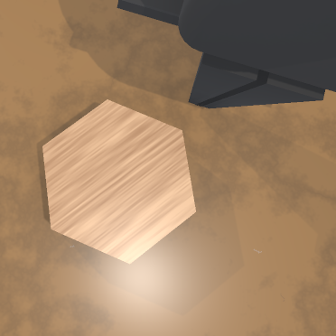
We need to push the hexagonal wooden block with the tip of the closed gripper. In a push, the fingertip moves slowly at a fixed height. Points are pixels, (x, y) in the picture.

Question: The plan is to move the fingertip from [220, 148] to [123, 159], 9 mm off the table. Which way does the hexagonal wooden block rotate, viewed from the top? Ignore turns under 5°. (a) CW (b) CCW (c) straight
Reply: b
